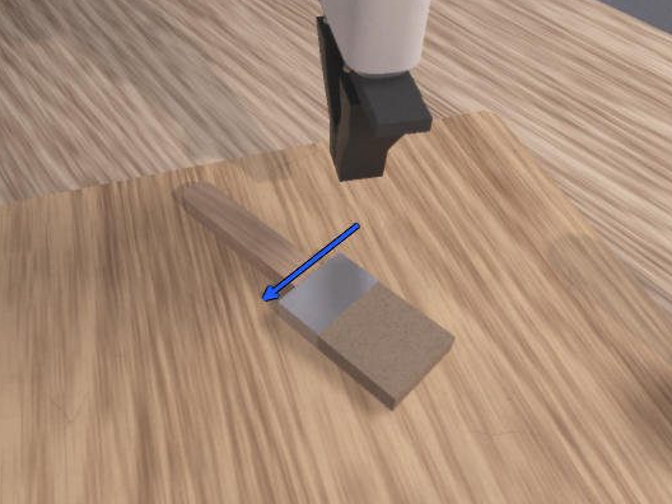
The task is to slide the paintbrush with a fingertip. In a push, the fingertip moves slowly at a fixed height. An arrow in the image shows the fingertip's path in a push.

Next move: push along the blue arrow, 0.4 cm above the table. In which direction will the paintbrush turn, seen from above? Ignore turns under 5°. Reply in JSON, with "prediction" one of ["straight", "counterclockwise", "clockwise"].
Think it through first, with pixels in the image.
The push goes from (357, 225) to (265, 297).
In the image, it goes mostly left.
The center of mass is at (314, 288).
The push's line passes above the center of mass.
Pushing left, above the center of mass, turns it counterclockwise.
Answer: {"prediction": "counterclockwise"}
